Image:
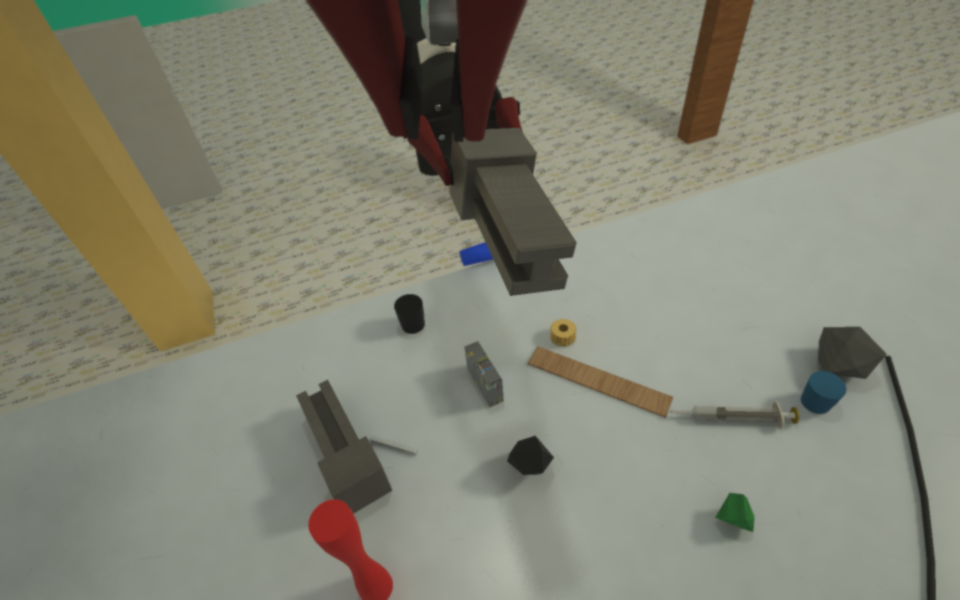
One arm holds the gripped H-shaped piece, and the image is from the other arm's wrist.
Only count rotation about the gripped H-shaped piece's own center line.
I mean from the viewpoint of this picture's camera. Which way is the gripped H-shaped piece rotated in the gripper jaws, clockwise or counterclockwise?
clockwise

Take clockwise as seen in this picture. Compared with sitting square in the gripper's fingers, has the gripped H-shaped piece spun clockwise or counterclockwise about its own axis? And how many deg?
clockwise, 10°
